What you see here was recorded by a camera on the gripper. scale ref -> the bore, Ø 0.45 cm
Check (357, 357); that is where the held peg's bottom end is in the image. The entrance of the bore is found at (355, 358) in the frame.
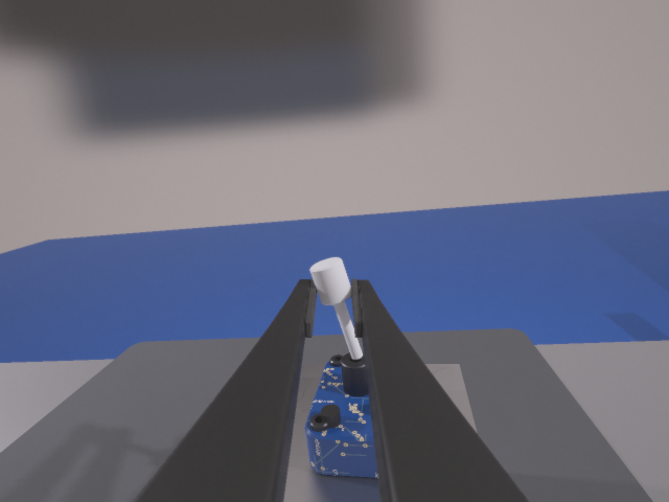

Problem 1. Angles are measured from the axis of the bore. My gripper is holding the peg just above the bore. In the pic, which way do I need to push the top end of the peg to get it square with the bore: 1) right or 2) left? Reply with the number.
1

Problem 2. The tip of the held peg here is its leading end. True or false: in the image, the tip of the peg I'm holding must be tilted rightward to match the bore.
False

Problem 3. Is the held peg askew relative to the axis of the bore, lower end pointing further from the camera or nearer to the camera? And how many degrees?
Nearer, 1.0°

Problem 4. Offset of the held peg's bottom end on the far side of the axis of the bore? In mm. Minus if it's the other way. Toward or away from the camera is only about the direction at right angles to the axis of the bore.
0.0

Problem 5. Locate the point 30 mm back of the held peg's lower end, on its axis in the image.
(332, 283)

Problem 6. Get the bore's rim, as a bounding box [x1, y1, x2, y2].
[349, 355, 361, 362]

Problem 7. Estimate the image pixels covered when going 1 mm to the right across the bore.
2.7

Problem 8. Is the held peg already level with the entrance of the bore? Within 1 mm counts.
Yes

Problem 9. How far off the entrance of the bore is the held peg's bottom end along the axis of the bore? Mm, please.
0.5 mm

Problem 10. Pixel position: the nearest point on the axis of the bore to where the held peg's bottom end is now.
(355, 357)

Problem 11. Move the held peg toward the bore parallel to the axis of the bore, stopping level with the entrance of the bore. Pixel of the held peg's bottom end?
(357, 358)
